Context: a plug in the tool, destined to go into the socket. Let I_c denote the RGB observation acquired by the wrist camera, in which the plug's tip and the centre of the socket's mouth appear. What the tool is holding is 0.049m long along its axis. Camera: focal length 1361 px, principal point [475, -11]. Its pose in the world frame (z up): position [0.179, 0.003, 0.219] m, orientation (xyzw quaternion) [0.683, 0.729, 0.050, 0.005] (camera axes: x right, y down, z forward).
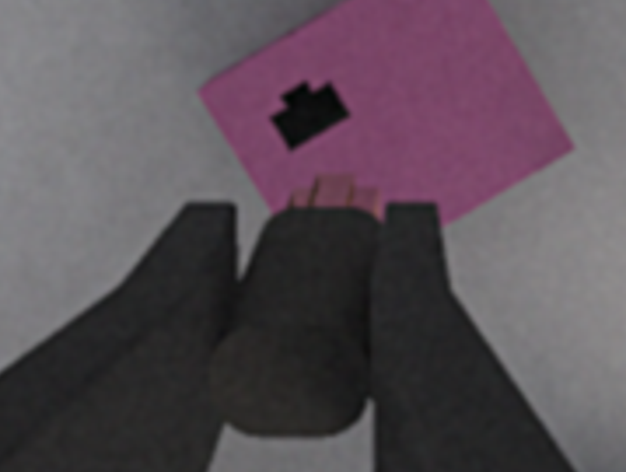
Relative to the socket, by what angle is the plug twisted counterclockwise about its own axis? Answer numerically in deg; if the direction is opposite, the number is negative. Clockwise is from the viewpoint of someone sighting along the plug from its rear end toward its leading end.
-30
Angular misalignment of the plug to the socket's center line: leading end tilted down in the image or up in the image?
up
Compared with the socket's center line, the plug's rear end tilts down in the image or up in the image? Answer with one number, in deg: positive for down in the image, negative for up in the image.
+7
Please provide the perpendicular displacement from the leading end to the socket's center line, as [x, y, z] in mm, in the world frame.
[-5.3, -6.4, 0.0]
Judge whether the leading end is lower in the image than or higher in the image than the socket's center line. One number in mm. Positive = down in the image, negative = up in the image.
+6
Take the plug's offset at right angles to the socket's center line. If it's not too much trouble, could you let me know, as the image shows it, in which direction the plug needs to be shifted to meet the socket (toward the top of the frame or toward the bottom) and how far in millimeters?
Toward the top of the frame, 6 mm
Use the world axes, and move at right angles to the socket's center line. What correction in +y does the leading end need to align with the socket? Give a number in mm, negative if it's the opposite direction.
-6
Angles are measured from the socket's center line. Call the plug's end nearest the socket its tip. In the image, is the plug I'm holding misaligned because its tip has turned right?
Yes
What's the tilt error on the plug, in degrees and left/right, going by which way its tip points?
4° right
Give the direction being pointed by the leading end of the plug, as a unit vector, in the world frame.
[-0.13, 0.05, -0.99]
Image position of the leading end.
[337, 209]
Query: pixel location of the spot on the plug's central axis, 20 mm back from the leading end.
[320, 268]
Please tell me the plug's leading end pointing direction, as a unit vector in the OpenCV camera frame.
[0.00, -0.21, 0.98]
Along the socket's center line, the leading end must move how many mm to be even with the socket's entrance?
Hard to tell from nearly end-on: roughly 30 to 54 mm. A side view would settle it.
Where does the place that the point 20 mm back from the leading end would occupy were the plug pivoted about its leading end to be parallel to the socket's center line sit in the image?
[330, 248]
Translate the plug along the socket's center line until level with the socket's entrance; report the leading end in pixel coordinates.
[346, 150]
